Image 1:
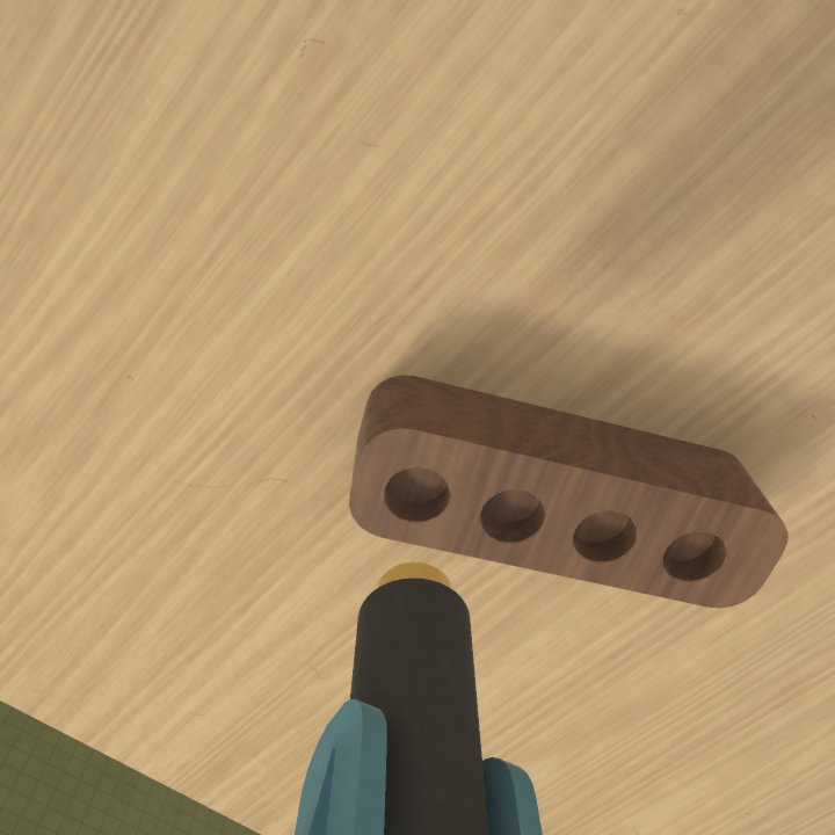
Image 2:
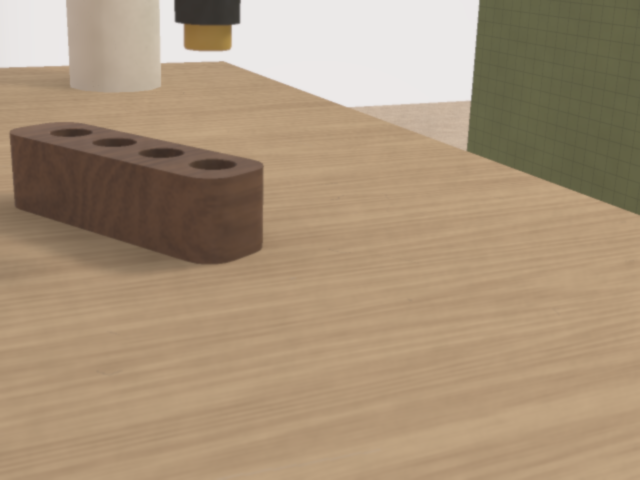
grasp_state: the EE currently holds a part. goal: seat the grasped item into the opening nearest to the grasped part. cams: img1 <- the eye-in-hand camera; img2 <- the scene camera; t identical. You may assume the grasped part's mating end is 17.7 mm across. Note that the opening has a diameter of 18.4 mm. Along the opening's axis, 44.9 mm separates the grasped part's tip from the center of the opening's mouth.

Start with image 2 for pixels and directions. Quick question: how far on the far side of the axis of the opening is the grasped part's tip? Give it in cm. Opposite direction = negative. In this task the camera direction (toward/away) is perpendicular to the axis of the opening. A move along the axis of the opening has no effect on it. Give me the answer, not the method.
-0.44
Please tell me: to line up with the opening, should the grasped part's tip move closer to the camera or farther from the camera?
farther
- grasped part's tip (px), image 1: (414, 591)
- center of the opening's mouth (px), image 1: (417, 495)
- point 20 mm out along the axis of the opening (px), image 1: (417, 539)
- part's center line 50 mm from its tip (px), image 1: (413, 792)
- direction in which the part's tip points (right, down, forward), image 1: [0.00, -0.48, 0.88]
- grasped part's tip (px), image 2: (207, 48)
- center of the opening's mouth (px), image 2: (212, 164)
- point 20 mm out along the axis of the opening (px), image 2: (212, 113)
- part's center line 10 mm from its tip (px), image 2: (207, 21)
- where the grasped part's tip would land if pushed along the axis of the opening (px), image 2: (208, 166)
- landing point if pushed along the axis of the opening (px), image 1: (414, 482)
